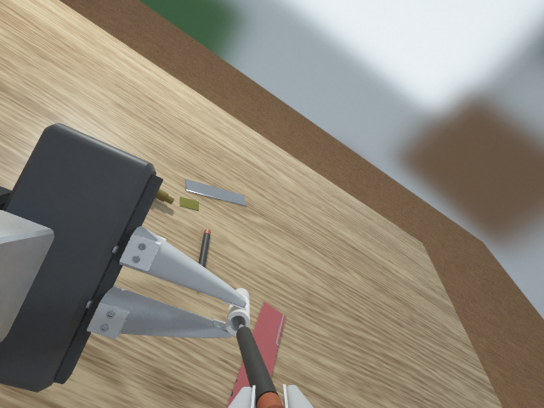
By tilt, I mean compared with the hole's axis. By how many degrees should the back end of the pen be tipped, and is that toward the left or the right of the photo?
8.8°, toward the left.

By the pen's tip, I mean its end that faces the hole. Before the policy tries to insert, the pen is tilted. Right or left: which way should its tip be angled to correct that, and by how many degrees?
Right, 8.8 degrees

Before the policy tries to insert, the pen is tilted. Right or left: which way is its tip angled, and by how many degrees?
Left, 8.8 degrees

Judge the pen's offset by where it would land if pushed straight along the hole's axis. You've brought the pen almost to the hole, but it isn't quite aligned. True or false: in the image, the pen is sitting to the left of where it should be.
False
